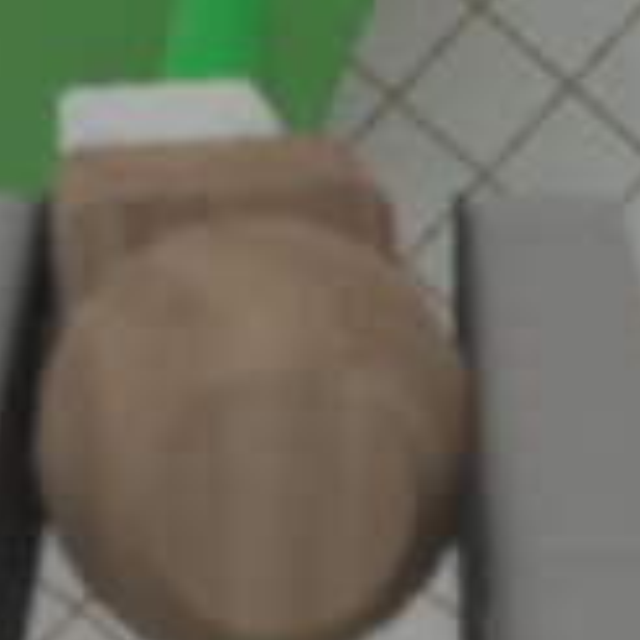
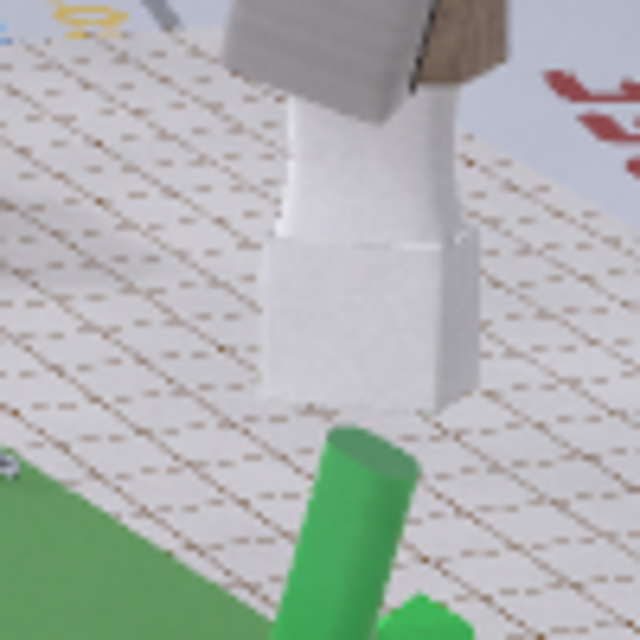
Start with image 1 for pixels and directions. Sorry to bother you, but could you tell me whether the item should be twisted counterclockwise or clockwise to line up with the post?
Clockwise

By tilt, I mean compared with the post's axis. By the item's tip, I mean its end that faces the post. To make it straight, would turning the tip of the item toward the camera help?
Yes

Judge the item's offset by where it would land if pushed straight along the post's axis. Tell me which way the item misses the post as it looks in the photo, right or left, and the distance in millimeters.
Left, 2.1 millimeters

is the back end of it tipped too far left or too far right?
right

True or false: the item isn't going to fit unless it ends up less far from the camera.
False

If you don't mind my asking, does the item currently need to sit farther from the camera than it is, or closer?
farther

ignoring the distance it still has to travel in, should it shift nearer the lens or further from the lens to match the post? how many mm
further from the lens, 1.1 mm
